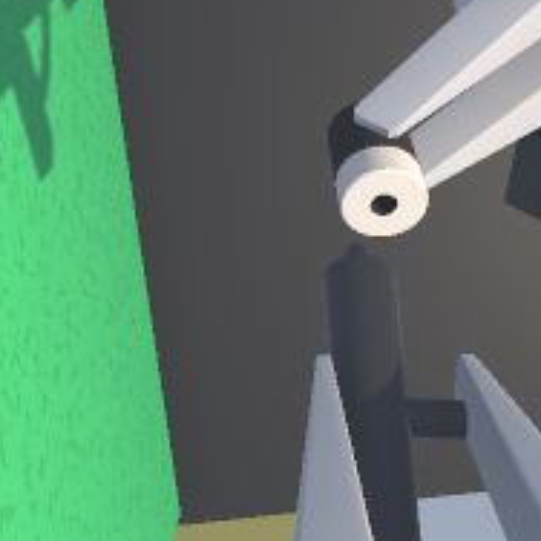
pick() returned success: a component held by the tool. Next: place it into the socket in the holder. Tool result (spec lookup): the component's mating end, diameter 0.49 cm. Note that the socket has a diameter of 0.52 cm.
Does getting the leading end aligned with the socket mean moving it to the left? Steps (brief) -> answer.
Leading end at [357, 251], socket at [384, 205]
Gap along the axis ≈ 12.2 mm
Pushed straight in, it lands at [348, 207]
Its miss has a component of 35.0 px to the left
Scale that way ≈ 5.4 px/mm
Offset = 35.0 / 5.4 = 6.5 mm
Answer: no
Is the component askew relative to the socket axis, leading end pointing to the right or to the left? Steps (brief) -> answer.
Leading end at [357, 251]
50 mm back along its center line: [378, 519]
If it were straight, that would be at [404, 504]
The difference has a component of 29.1 px to the left
At about 7.44 px/mm, that's 29.1 / 7.44 = 3.9 mm
Its tail end leans asin(3.9 / 50) = 4° that way, so its leading end points to the right
Answer: right
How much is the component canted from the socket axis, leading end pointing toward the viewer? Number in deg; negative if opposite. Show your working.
If it were straight, the component would be seen about 43° from end-on
It's seen about 47° from end-on
Its tail end leans 47 - 43 = 4° away from the viewer, so its leading end points toward the viewer
Answer: 4
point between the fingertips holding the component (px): [392, 379]
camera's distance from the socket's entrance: 18.2 cm
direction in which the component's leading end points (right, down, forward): [0.07, -0.64, 0.77]
